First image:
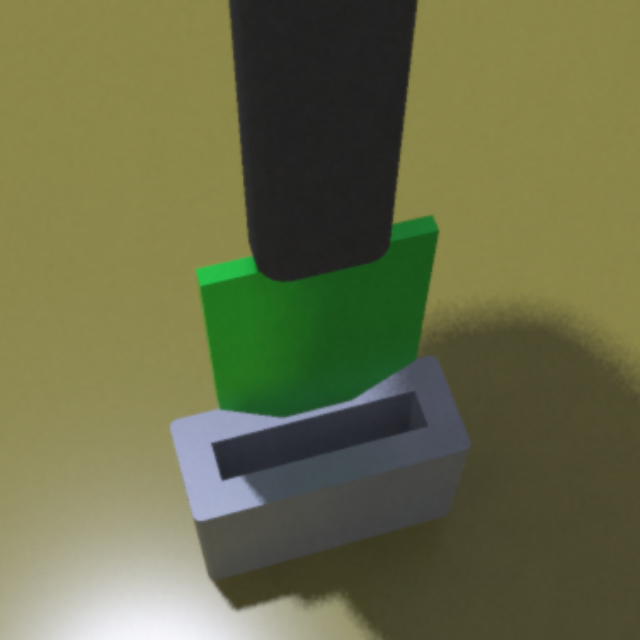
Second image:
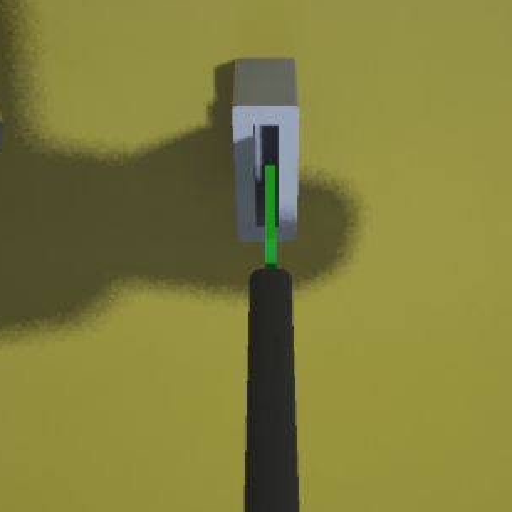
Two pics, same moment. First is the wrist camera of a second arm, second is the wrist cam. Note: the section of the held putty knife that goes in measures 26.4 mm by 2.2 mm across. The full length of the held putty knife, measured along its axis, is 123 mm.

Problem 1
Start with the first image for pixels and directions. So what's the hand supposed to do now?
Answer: It's lined up and straight, so push it straight in.

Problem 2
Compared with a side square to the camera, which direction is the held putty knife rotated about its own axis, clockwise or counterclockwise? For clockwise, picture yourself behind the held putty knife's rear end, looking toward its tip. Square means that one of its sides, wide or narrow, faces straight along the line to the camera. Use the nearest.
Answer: counterclockwise
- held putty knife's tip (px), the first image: (316, 405)
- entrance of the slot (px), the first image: (320, 434)
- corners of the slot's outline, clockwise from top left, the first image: (211, 443), (414, 390), (428, 426), (221, 481)
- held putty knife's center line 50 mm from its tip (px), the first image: (320, 161)
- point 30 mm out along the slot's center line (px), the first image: (323, 321)
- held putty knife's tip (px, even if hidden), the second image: (270, 193)
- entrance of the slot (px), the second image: (266, 178)
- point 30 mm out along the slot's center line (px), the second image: (266, 251)
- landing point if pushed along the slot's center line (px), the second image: (270, 177)
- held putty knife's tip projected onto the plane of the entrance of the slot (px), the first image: (316, 429)
